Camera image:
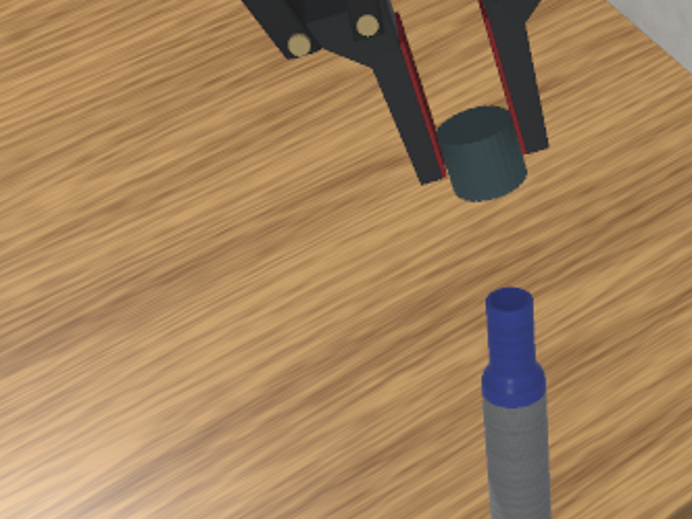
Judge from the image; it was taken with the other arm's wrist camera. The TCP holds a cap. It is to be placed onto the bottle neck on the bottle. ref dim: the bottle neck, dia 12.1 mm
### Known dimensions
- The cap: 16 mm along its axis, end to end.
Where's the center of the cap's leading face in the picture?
(490,181)
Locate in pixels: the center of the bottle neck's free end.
(509,299)
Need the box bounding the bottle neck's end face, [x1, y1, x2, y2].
[485, 286, 533, 312]
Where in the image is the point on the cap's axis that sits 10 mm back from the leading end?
(479,145)
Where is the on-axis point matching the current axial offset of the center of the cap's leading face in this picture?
(502,185)
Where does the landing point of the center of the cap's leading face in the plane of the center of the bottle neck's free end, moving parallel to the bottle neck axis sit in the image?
(497,295)
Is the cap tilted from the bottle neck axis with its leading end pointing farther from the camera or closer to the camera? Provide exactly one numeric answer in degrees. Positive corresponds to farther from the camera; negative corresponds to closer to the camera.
0.9
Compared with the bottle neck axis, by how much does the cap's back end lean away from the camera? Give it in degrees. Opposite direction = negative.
-0.9
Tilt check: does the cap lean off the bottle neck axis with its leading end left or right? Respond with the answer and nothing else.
Right
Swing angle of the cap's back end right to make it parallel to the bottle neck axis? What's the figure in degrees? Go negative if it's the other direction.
11.9
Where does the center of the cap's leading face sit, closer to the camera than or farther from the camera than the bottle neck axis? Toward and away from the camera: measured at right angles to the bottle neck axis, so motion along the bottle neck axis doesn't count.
Farther
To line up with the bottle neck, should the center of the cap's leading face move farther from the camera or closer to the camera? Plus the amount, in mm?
2.3 mm closer
